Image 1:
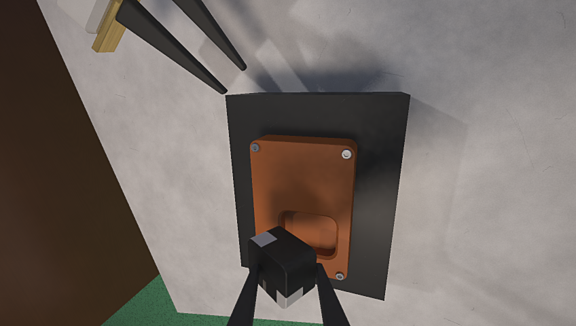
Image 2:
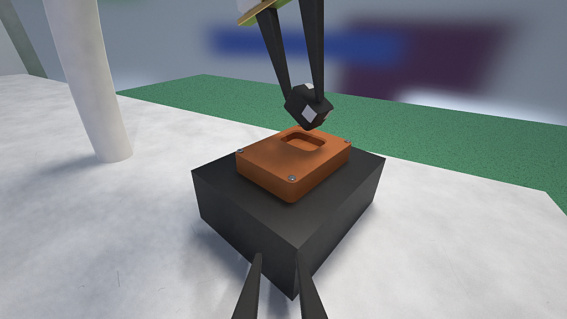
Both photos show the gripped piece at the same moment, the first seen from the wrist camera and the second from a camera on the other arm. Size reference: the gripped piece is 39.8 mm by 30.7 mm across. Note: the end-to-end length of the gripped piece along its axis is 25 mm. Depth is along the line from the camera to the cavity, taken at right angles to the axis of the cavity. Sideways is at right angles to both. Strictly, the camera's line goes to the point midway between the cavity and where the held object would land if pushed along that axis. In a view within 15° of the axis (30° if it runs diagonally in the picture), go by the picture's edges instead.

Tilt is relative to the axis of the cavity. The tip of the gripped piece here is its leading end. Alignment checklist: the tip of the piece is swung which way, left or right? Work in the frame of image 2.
left
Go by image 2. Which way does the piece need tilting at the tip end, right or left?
Right
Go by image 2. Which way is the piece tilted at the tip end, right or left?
Left
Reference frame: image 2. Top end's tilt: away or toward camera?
toward
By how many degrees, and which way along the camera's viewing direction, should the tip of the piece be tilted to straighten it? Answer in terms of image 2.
19° toward the camera
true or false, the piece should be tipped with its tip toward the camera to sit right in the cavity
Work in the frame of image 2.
true
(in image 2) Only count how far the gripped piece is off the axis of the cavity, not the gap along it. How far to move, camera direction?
3.5 mm away from the camera.
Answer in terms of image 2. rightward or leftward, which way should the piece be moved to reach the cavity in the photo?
rightward
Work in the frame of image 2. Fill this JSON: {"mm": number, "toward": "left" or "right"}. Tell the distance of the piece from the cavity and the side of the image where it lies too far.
{"mm": 2.1, "toward": "left"}
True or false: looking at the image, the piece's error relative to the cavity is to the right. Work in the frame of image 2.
False
